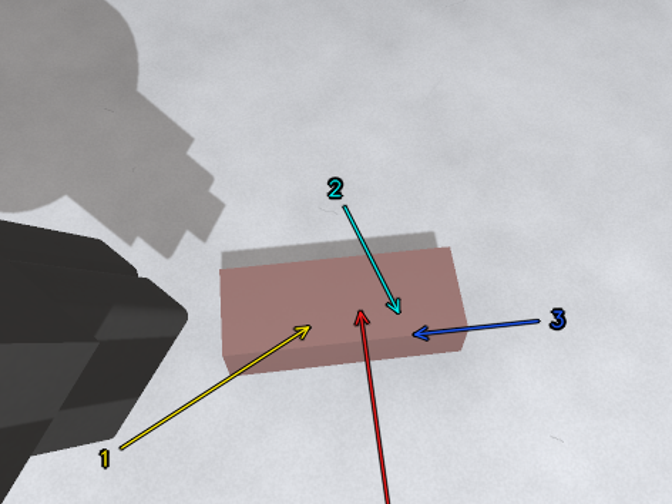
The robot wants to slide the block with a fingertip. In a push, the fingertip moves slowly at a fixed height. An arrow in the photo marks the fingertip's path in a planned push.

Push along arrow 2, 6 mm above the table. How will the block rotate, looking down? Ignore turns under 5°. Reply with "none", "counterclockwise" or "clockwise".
clockwise
